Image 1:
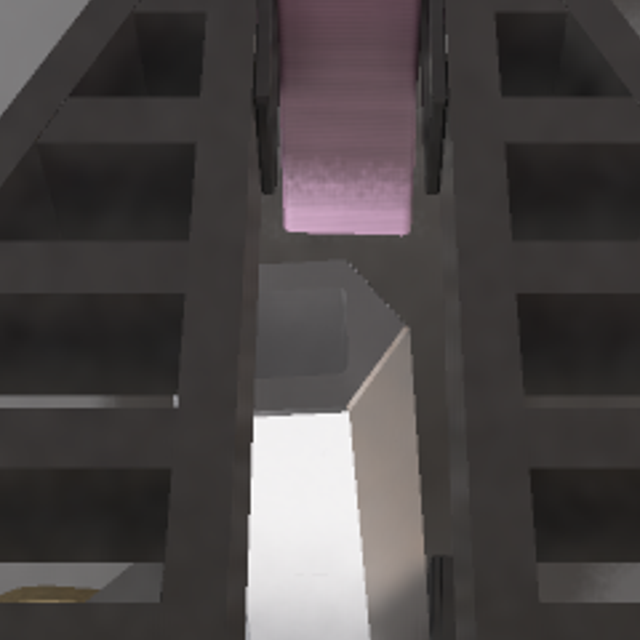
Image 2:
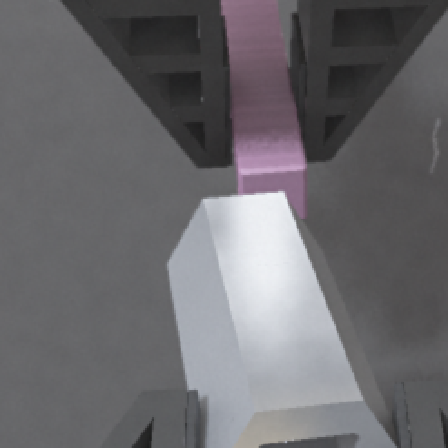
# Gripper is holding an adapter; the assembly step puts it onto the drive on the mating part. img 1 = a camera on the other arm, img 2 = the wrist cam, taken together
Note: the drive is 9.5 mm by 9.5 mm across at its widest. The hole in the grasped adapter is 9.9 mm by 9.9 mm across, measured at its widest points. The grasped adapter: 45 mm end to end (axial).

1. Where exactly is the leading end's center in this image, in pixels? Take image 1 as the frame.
(286, 332)
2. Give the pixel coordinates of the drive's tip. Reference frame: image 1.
(349, 188)
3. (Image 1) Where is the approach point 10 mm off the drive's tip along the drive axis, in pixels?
(348, 268)
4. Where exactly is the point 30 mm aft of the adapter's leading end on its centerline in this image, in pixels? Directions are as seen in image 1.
(315, 582)
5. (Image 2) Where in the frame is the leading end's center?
(245, 256)
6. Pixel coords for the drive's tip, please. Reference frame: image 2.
(273, 197)
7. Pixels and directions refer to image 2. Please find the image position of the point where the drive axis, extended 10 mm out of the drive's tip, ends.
(280, 243)
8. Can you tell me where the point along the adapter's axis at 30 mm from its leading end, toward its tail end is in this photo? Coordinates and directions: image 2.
(283, 390)
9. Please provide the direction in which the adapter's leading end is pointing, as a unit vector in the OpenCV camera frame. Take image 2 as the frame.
[-0.18, -0.57, 0.80]
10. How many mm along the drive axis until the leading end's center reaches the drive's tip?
15.1 mm
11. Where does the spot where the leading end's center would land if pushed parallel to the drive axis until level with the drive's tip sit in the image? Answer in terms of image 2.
(237, 184)
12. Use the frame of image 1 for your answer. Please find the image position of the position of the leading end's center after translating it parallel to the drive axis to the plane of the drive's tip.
(282, 214)
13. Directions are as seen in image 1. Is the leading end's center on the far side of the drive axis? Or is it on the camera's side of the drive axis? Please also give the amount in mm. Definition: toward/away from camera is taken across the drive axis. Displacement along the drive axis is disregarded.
Camera's side, 2.3 mm
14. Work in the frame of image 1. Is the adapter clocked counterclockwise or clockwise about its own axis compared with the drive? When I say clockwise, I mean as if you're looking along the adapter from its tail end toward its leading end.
Clockwise
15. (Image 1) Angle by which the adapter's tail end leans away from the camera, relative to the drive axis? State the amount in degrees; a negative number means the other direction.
-12
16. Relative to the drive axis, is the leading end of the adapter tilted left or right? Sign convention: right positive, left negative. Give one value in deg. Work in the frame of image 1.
-4
